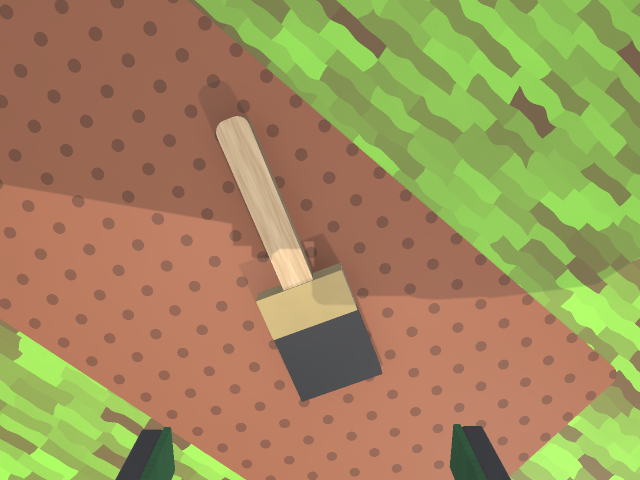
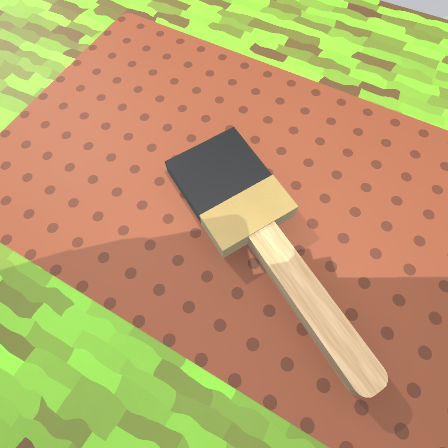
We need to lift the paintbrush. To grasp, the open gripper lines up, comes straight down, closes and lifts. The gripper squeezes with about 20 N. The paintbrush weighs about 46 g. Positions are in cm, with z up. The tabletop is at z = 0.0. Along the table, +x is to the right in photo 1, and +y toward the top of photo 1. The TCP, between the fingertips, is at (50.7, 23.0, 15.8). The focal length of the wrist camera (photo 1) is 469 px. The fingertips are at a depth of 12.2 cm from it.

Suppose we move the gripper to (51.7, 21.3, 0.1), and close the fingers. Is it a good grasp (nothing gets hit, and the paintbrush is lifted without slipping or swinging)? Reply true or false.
false

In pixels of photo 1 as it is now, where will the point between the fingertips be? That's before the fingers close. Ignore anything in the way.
(329, 288)
